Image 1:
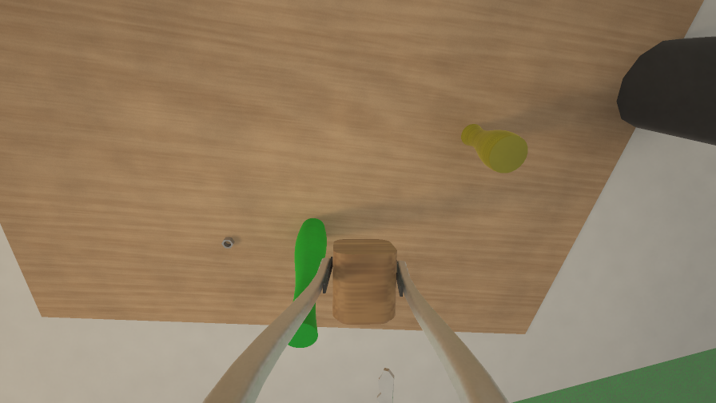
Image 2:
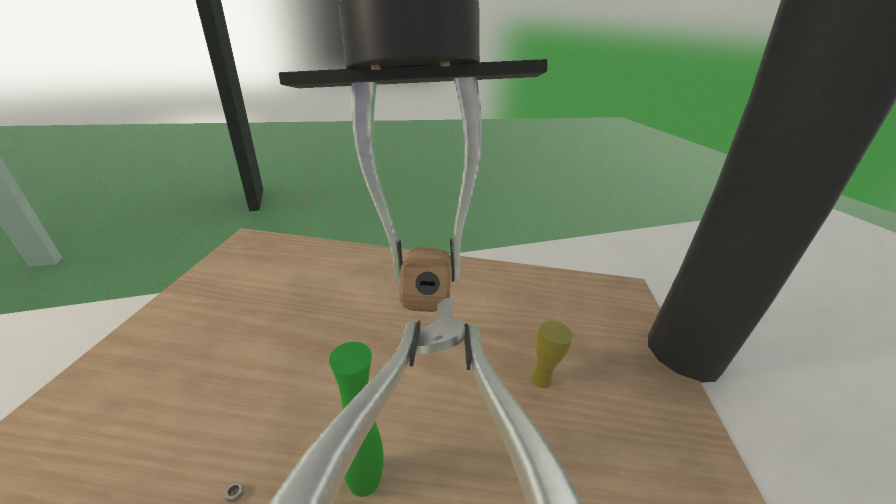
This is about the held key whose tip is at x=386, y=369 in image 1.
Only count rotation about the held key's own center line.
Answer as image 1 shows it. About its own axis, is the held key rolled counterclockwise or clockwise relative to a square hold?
clockwise
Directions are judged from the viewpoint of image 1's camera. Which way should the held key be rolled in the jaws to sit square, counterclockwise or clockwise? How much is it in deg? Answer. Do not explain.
counterclockwise, 20°
